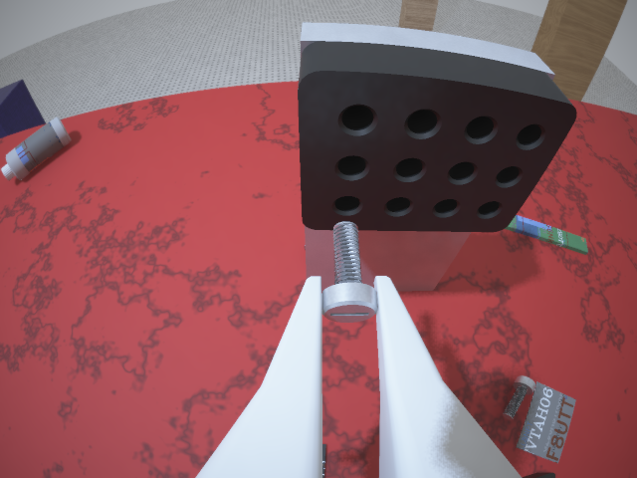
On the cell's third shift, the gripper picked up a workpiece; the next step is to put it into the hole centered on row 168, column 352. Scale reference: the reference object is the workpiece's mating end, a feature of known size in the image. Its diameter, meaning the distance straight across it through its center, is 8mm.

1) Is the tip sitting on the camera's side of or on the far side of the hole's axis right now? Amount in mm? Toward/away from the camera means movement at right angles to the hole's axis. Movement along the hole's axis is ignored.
9.1 mm to the far side
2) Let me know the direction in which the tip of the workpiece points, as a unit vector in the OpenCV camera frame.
[0.00, -0.83, 0.55]
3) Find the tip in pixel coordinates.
(345, 228)
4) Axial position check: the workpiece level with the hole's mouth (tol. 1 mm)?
no
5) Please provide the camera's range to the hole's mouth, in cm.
11.1 cm
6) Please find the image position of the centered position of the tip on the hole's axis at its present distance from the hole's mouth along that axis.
(355, 209)
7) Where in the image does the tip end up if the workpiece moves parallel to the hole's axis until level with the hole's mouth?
(343, 188)
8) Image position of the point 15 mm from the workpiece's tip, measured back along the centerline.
(347, 271)
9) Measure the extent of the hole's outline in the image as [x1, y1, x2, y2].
[338, 158, 366, 178]
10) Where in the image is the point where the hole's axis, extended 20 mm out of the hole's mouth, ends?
(356, 218)
